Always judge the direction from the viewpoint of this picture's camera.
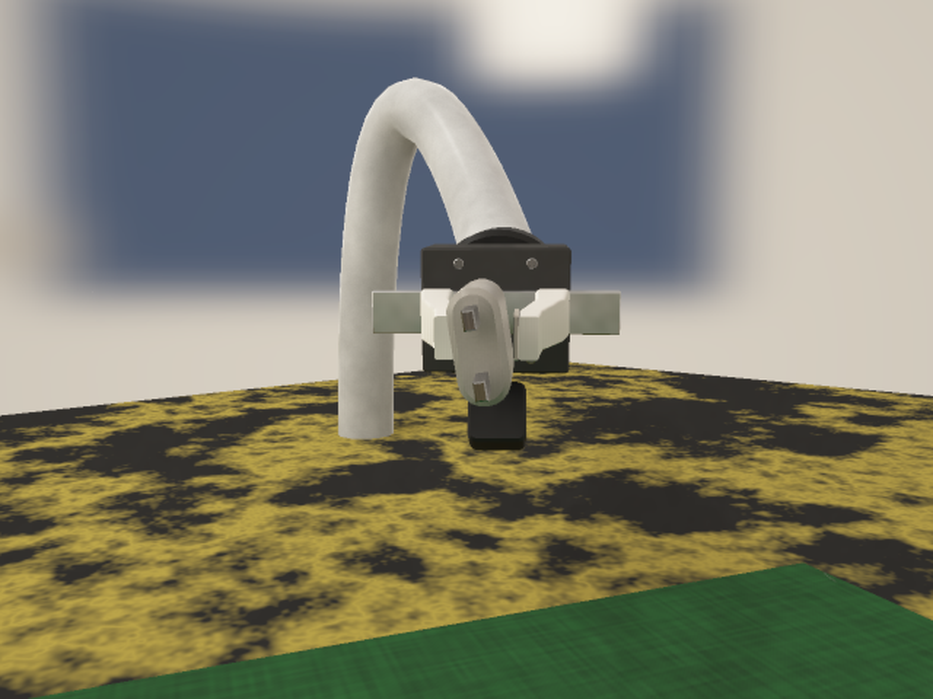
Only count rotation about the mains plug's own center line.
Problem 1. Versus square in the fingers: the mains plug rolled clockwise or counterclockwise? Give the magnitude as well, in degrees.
9° counterclockwise

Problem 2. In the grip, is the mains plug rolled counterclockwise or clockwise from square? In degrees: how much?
9° counterclockwise

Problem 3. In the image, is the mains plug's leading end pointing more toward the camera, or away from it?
Toward
